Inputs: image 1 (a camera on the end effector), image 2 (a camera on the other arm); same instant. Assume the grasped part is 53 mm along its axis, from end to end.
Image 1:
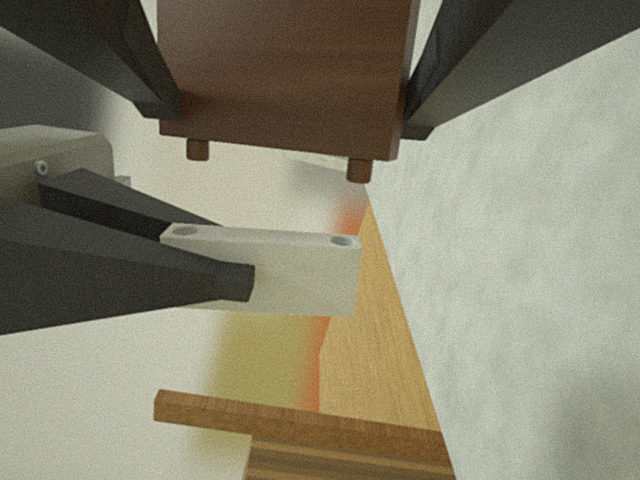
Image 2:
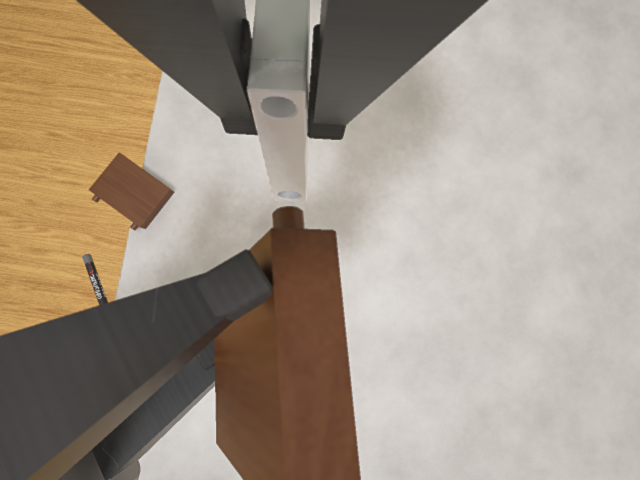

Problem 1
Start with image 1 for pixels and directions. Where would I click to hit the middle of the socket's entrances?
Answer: (264, 235)
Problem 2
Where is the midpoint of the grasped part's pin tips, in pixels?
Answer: (272, 170)
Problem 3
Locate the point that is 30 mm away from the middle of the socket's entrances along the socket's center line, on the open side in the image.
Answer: (267, 133)
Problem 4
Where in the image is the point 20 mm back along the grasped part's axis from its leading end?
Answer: (276, 91)
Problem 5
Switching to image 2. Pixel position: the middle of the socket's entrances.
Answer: (285, 162)
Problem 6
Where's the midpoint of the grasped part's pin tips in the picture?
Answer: (257, 240)
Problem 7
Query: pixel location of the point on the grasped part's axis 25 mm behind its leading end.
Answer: (262, 340)
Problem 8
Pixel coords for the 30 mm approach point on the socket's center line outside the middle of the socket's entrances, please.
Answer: (278, 273)
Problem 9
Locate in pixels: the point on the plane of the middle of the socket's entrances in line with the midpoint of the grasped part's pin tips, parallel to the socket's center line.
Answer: (263, 165)
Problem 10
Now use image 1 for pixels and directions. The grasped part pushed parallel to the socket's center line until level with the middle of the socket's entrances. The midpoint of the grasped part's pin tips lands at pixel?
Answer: (269, 243)
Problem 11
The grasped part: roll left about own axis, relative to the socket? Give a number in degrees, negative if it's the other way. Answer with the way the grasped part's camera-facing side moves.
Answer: 22
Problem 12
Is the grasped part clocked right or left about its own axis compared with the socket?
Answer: left
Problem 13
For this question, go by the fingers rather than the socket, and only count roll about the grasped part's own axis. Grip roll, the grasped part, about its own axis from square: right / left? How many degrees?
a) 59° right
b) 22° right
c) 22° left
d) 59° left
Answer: c
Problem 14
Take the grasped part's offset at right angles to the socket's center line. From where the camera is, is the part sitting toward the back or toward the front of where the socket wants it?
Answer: front
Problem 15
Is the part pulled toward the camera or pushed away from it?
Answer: pulled
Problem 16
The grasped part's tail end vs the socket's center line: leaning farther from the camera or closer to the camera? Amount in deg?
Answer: 7° farther
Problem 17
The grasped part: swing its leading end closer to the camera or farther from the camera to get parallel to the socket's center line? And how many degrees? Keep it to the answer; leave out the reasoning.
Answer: 7° farther
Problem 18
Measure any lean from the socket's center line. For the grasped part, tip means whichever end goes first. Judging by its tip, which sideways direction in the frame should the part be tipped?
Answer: Right
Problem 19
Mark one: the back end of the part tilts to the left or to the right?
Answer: right
